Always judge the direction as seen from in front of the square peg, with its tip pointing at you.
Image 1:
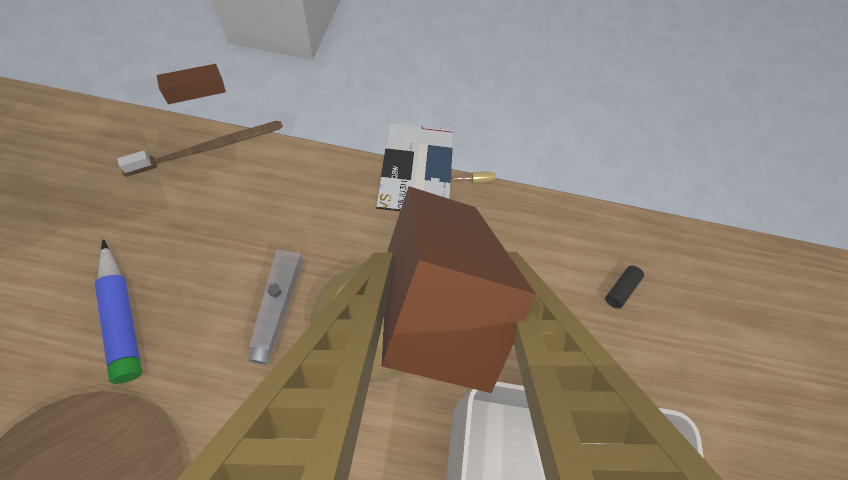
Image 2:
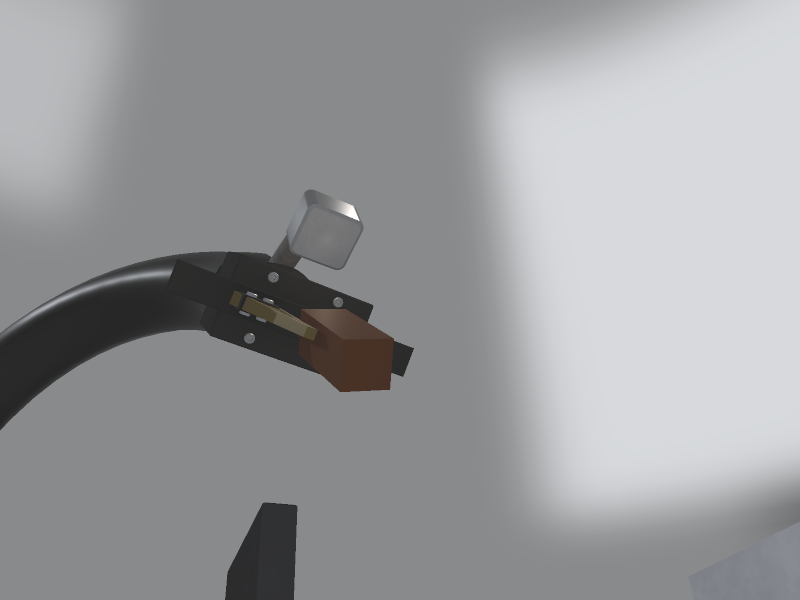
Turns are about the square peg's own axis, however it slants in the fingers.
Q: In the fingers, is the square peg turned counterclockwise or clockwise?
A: counterclockwise
